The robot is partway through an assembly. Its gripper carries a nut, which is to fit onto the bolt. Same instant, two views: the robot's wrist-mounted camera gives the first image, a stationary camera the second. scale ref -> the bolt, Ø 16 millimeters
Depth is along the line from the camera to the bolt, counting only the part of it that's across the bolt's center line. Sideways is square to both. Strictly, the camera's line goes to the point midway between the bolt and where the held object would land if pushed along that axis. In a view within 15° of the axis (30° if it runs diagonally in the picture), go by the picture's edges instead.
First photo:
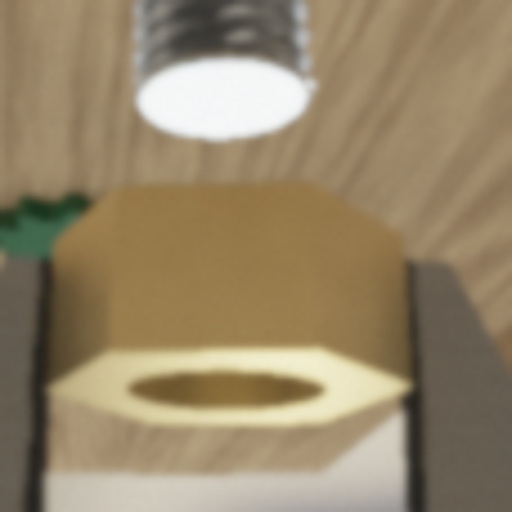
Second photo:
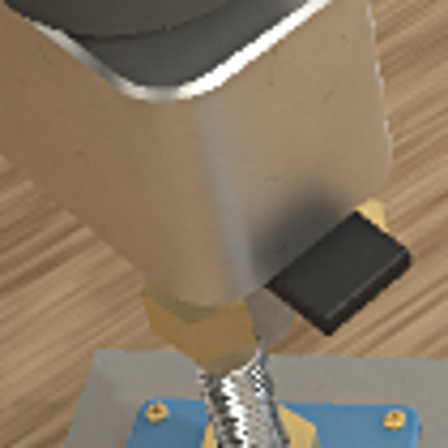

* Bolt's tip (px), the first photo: (223, 101)
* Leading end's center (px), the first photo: (227, 237)
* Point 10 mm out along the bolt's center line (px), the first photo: (227, 204)
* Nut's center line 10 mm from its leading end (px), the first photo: (226, 350)
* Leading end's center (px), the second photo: (218, 308)
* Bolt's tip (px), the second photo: (227, 347)
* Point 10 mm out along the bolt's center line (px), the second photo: (219, 318)
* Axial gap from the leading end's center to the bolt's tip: 13.1 mm
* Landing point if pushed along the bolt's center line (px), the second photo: (228, 347)
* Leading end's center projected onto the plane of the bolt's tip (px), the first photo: (221, 101)
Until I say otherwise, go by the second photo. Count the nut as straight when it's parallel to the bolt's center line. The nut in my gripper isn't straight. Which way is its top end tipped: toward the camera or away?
Toward the camera.
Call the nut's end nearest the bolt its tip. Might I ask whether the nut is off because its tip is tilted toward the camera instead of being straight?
No
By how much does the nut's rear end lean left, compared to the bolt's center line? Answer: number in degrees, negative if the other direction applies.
-1
